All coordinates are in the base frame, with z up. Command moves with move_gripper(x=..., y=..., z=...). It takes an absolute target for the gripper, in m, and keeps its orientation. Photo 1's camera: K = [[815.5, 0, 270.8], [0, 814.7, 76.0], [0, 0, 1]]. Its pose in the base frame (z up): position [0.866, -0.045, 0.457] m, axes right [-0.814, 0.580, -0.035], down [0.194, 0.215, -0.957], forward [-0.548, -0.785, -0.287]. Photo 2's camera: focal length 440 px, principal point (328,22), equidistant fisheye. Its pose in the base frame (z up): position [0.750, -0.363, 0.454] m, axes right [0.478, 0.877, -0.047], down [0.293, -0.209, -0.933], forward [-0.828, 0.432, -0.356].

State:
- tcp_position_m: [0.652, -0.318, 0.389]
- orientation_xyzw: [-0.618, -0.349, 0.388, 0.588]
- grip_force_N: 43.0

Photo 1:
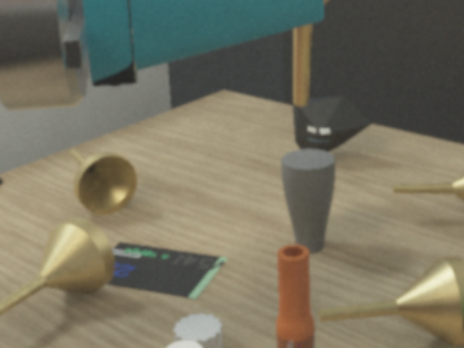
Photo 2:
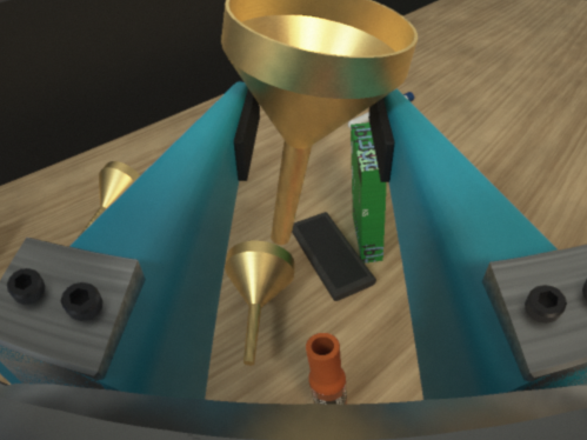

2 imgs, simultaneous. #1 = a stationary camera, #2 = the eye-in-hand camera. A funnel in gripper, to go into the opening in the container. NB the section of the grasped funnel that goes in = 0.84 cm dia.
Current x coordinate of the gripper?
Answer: 0.652
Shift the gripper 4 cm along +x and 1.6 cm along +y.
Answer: move_gripper(x=0.692, y=-0.302, z=0.389)
